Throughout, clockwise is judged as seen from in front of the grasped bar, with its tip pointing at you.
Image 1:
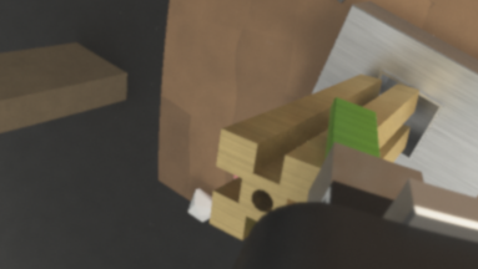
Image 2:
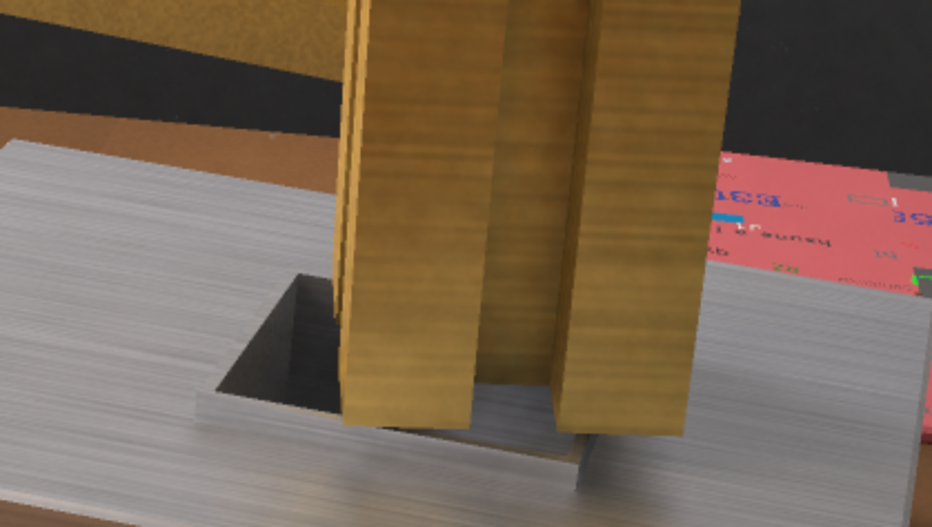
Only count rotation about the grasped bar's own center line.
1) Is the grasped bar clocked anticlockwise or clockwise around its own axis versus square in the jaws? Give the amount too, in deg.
Clockwise, 15°
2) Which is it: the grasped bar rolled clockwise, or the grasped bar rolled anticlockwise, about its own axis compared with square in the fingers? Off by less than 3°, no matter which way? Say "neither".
Clockwise
